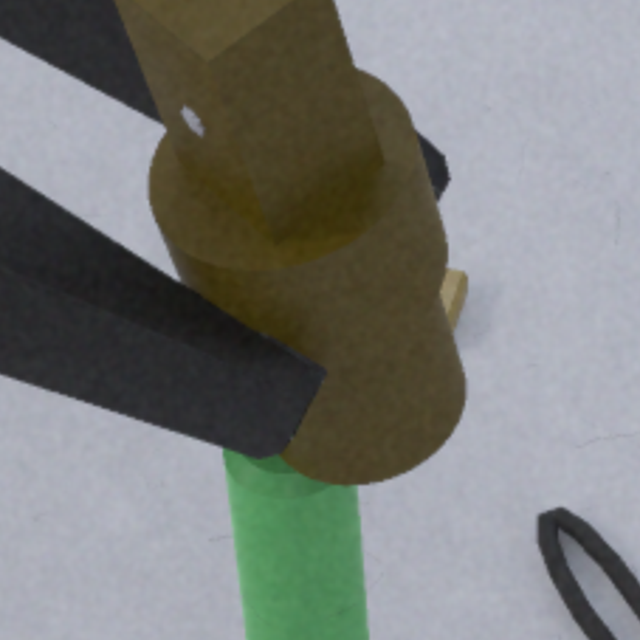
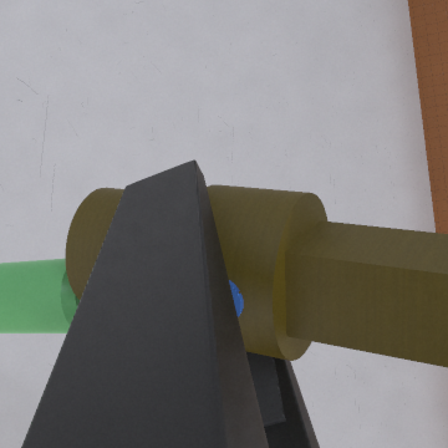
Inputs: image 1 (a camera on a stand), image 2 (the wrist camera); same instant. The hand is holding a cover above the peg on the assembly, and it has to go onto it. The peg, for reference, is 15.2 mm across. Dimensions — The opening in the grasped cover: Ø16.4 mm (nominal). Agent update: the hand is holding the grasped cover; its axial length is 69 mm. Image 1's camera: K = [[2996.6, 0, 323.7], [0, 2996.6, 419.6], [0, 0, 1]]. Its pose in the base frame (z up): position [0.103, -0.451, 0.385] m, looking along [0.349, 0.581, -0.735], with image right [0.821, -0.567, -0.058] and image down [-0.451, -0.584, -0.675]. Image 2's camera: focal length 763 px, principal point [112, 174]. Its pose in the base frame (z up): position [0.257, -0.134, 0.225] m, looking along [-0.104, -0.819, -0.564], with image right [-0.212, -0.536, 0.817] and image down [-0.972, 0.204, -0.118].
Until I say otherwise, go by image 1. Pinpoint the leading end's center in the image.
[365, 402]
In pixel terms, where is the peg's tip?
[287, 437]
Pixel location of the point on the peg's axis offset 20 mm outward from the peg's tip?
[275, 314]
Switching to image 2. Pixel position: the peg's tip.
[92, 294]
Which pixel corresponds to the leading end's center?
[99, 246]
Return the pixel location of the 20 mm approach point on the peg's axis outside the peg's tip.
[179, 291]
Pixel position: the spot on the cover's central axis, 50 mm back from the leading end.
[351, 283]
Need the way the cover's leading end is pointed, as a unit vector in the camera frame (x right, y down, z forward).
[-0.84, -0.07, 0.54]
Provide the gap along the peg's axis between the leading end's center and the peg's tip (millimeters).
2 mm
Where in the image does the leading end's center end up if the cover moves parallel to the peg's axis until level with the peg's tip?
[90, 246]
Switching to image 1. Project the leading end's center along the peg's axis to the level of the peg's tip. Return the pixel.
[366, 416]
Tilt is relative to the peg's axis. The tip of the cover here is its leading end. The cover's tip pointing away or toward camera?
away
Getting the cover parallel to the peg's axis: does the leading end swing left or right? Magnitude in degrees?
Left, 10°
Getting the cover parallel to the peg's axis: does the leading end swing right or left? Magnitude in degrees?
Left, 10°
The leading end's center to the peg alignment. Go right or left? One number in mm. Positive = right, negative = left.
-9
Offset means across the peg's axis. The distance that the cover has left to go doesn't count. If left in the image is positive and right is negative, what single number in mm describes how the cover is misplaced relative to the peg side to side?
-9 mm
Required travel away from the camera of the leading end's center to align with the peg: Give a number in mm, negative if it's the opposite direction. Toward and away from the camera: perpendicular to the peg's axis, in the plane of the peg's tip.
-2
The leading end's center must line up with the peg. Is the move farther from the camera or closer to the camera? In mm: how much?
Closer, 2 mm
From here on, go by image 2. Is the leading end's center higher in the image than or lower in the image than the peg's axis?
Higher
